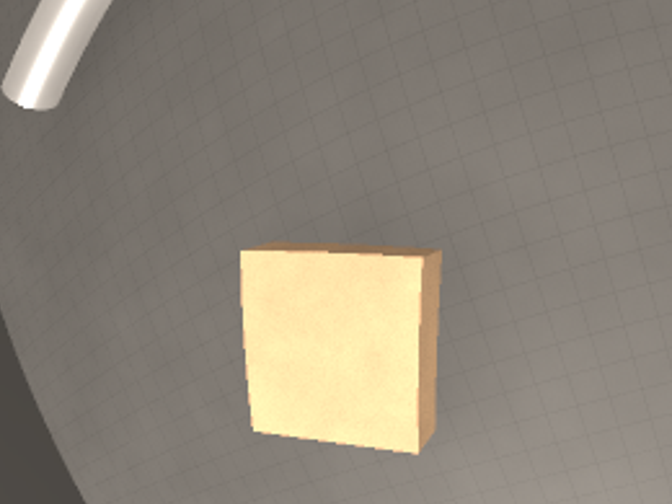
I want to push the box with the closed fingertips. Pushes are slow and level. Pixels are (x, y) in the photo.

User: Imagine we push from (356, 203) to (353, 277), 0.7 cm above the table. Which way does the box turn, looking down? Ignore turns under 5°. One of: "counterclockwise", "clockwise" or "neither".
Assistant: neither
